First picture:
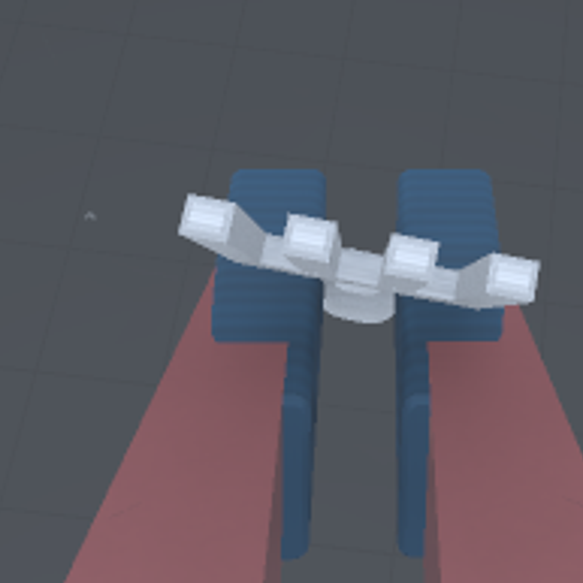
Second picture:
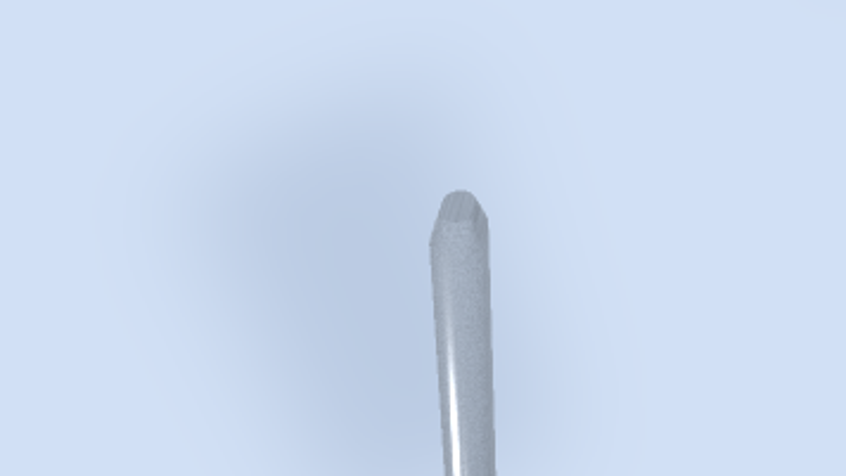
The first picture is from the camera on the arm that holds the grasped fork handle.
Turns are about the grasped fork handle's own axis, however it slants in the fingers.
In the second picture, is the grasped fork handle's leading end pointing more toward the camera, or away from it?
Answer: toward
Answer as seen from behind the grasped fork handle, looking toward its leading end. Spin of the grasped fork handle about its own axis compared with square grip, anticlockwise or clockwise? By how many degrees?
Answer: 10.5° clockwise
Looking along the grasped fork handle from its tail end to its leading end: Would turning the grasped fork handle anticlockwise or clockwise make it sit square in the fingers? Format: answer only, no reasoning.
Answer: anticlockwise
